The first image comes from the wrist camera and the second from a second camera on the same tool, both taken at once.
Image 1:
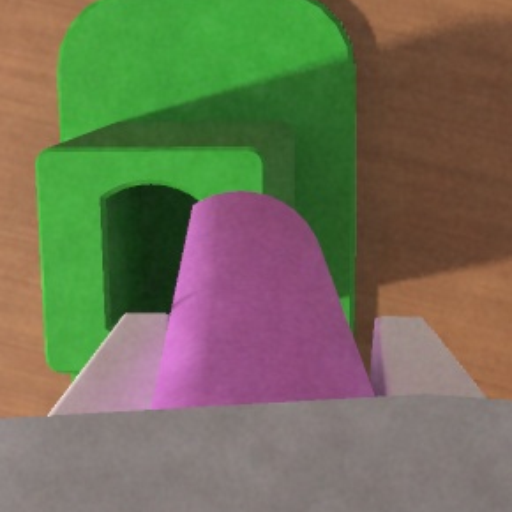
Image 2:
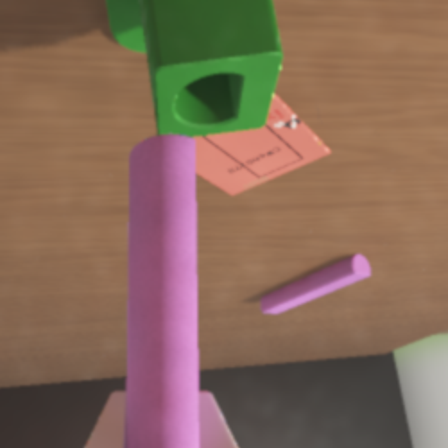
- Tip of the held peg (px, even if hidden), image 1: x=240, y=273
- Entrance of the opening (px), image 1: x=152, y=263
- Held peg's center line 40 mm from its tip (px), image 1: x=243, y=376
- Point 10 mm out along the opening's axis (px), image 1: x=134, y=281
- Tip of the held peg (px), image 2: x=169, y=155
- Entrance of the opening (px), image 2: x=215, y=102
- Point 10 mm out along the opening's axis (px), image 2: x=222, y=147
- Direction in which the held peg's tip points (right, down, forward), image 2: [0.00, -0.98, 0.19]
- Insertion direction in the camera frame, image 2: [-0.12, -0.97, 0.19]
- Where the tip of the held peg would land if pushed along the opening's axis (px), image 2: x=163, y=111
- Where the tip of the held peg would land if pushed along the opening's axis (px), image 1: x=251, y=257

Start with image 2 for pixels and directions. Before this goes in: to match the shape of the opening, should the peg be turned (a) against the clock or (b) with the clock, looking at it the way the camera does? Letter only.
a

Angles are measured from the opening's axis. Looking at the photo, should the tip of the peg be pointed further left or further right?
It should be pointed further left.

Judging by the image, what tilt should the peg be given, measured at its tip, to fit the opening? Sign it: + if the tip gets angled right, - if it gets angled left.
-7°

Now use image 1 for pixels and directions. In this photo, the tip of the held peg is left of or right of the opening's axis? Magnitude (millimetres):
Right, 10 mm

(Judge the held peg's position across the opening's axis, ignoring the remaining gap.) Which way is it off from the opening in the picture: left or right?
Right
